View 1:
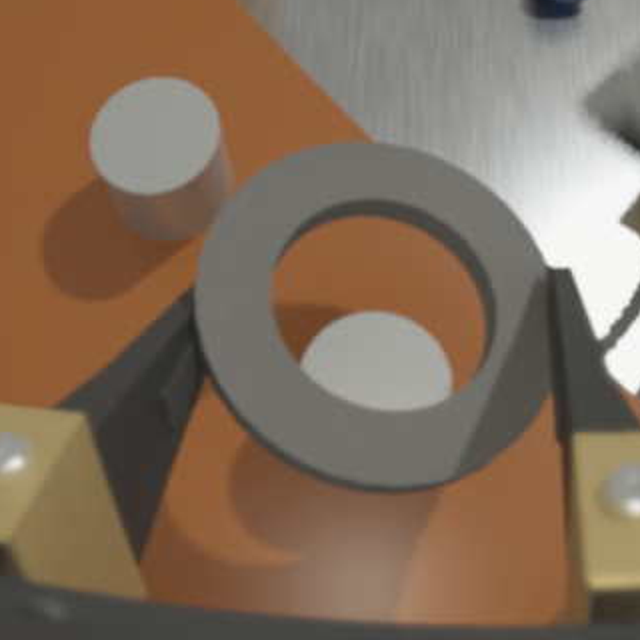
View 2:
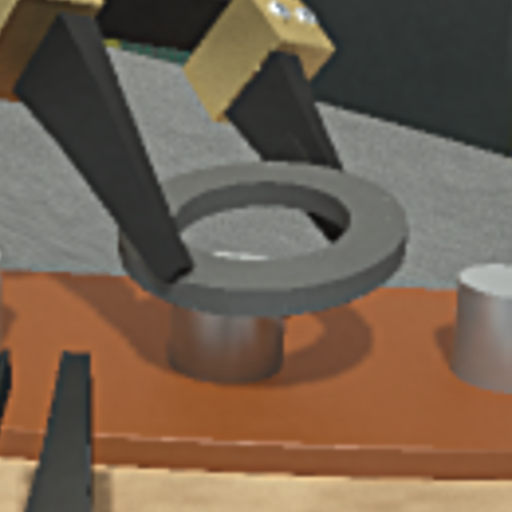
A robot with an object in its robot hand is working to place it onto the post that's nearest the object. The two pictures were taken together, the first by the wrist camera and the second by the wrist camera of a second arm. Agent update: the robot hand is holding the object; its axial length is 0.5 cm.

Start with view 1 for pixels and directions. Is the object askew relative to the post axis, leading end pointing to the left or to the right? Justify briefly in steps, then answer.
Leading end at (378, 314)
10 mm back along its center line: (396, 282)
If it were straight, that would be at (380, 287)
The difference has a component of 15.7 px to the right
At about 8.16 px/mm, that's 15.7 / 8.16 = 1.9 mm
Its rear end leans asin(1.9 / 10) = 11° that way, so its leading end points to the left
Answer: Left
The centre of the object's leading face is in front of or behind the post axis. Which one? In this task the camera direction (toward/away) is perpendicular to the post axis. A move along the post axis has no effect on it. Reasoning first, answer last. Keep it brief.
View 1: leading end at (378, 314), post at (375, 384)
View 2: leading end at (262, 243), post at (229, 269)
Let g be the gap along the axis, d the offset away from view 1's camera, and s the offset to the right in view 1
s ≈ -0.1 mm
In view 1 it looks 9.2 mm out along the axis: 0.25 g + 0.97 d = 9.2
In view 2 it looks 4.6 mm out along the axis: 0.96 g - 0.21 d - 0.2 s = 4.6
Solving: g = 6.5 mm, d = 7.8 mm
Answer: Behind
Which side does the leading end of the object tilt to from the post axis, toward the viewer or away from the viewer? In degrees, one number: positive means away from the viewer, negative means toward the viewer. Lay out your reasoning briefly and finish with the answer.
Leading end at (378, 314)
10 mm back along its center line: (396, 282)
If it were straight, that would be at (380, 287)
The difference has a component of 7.4 px away from the viewer
At about 7.6 px/mm, that's 7.4 / 7.6 = 1.0 mm
Its rear end leans asin(1.0 / 10) = 6° that way, so its leading end points toward the viewer
Answer: -6
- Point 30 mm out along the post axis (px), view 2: (236, 100)
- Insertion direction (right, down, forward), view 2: [-0.03, 0.96, 0.26]
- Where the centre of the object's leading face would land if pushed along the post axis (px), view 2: (260, 280)
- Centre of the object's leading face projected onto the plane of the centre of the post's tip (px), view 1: (377, 329)
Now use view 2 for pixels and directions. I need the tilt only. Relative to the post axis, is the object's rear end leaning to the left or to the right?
Left
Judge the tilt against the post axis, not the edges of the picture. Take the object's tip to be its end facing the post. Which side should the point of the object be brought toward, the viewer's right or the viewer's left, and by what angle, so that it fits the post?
The viewer's left, 4°
